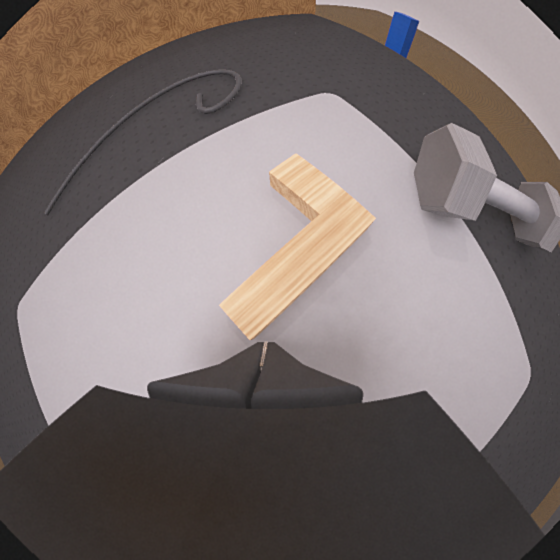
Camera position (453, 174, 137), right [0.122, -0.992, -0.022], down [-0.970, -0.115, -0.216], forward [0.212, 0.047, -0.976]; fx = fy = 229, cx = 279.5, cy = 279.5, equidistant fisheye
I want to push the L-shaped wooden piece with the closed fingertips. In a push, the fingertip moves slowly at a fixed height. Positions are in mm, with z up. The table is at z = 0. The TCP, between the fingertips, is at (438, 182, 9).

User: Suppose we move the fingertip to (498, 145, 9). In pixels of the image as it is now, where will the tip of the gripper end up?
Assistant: (341, 259)

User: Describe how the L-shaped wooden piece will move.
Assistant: It slides along with almost no turn.

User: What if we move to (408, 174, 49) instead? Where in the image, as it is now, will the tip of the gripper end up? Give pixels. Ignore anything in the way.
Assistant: (270, 437)
